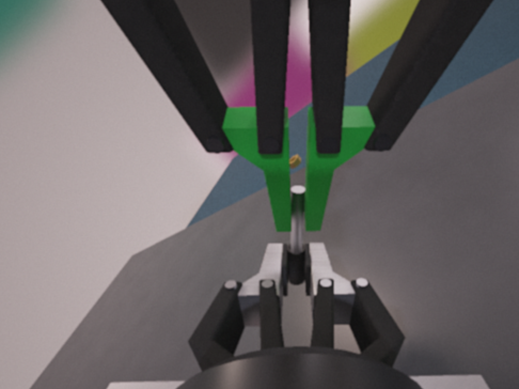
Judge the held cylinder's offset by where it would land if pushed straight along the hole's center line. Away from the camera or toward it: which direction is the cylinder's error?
Toward the camera.
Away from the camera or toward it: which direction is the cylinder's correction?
Away from the camera.
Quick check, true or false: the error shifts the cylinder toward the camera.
True
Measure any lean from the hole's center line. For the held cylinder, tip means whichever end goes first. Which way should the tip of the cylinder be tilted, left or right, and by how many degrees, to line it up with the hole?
Right, 2 degrees
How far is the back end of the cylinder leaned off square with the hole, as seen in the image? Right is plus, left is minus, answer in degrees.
2°
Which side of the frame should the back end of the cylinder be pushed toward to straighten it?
Left
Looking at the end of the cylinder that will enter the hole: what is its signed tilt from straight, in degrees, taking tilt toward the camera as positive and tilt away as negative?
-4°
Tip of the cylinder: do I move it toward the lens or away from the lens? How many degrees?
Toward the lens, 4°
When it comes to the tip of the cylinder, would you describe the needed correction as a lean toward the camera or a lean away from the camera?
Toward
